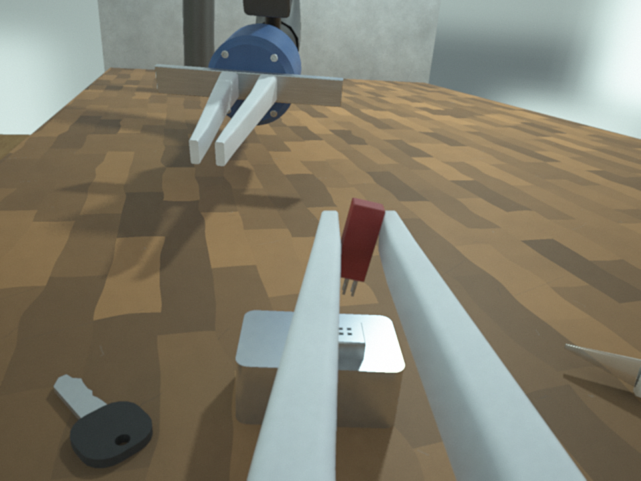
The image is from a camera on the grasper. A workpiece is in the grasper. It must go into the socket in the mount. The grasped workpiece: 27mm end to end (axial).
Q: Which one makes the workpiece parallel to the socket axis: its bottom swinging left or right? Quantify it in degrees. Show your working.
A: Bottom at (343, 291)
20 mm back along its center line: (361, 228)
If it were straight, that would be at (349, 226)
The difference has a component of 12.1 px right
At about 3.72 px/mm, that's 12.1 / 3.72 = 3.3 mm
Its top leans asin(3.3 / 20) = 9° that way, so its bottom points left
So: 9 degrees right
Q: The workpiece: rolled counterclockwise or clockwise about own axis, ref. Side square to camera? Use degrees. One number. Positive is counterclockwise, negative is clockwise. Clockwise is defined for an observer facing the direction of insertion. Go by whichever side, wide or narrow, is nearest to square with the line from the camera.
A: 10
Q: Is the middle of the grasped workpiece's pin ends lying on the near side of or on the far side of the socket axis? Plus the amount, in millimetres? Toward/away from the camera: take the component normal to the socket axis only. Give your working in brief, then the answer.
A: Bottom at (343, 291), socket at (340, 331)
Gap along the axis ≈ 12.7 mm
Pushed straight in, it lands at (339, 329)
Its miss has a component of 1.6 px to the far side
Scale that way ≈ 1.9 px/mm
Offset = 1.6 / 1.9 = 0.8 mm
So: 0.8 mm to the far side
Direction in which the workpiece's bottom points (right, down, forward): [-0.23, 0.90, 0.38]
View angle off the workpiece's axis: 63 degrees
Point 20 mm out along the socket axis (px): (347, 270)
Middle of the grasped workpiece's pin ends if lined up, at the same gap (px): (344, 293)
